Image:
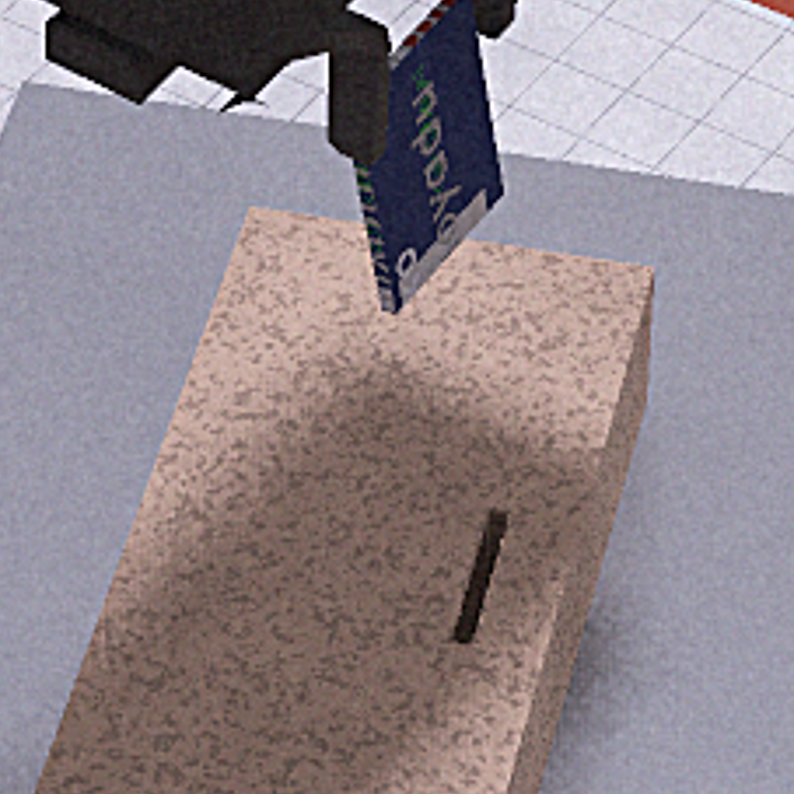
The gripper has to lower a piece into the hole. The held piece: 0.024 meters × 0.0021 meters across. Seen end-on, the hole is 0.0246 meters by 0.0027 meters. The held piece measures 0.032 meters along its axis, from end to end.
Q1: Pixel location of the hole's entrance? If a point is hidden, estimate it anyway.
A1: (480,574)
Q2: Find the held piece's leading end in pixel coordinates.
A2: (443,252)
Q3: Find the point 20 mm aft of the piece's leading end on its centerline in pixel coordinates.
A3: (421,125)
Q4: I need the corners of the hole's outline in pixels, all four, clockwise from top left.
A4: (490,508), (510,511), (471,642), (451,639)
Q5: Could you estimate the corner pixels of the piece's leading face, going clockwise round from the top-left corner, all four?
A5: (490,190), (504,195), (396,316), (382,311)
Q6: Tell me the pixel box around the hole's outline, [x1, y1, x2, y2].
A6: [451, 508, 510, 642]
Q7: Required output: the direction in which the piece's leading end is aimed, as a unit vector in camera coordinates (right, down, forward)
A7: [0.16, 0.67, 0.73]
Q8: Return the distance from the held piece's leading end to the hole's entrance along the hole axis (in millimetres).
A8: 65
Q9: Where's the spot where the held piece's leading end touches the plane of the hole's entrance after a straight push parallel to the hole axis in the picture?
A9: (438,621)
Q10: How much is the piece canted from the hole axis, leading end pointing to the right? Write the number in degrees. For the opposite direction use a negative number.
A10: 8
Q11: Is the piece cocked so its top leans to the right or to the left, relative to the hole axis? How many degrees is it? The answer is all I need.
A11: 8° left
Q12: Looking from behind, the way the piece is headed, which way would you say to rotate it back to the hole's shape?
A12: Counterclockwise.
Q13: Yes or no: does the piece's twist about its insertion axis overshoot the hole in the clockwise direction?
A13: Yes
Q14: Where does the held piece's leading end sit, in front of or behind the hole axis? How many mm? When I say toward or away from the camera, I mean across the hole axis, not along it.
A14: 9 mm in front
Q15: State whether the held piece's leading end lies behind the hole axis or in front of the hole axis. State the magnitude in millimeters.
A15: 9 mm in front
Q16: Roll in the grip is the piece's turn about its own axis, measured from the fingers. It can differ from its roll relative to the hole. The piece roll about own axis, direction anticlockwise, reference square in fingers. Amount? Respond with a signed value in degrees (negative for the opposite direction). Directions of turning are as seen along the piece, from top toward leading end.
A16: 0
